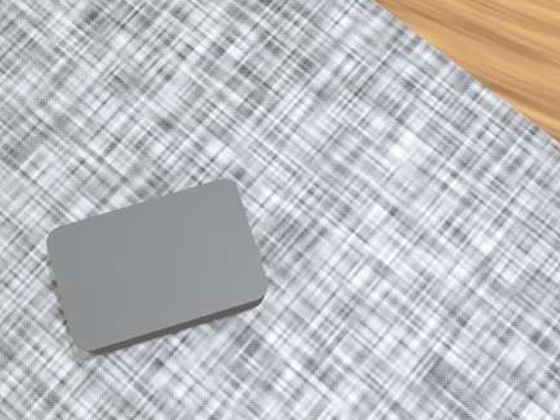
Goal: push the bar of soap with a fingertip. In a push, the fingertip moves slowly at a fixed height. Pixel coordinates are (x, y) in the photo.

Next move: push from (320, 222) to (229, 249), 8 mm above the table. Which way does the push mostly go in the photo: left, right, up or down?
left

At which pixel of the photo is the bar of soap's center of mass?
(159, 268)

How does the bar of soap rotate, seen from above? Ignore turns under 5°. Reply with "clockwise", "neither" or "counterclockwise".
neither
